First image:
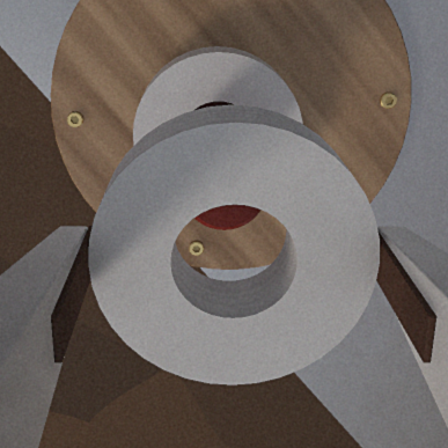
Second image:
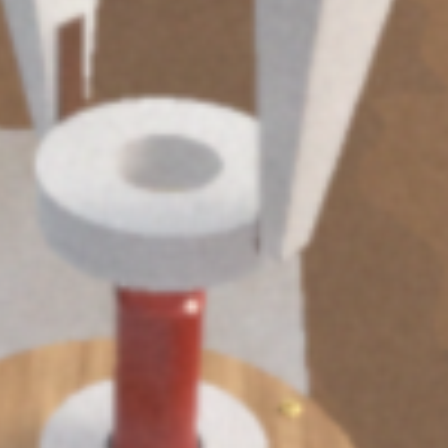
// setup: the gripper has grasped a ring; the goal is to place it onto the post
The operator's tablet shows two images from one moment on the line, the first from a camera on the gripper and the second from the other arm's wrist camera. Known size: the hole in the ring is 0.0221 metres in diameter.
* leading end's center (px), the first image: (230, 230)
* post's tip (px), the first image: (224, 194)
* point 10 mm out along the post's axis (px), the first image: (227, 212)
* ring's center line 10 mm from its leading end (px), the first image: (233, 255)
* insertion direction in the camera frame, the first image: [0.00, -0.28, 0.96]
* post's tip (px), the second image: (160, 286)
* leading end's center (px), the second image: (164, 217)
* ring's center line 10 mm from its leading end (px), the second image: (166, 174)
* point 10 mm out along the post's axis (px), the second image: (161, 246)
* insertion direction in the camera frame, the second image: [-0.06, 0.80, 0.60]
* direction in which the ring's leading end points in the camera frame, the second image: [-0.06, 0.80, 0.60]
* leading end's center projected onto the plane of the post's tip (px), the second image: (162, 283)
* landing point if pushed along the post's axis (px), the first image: (226, 198)
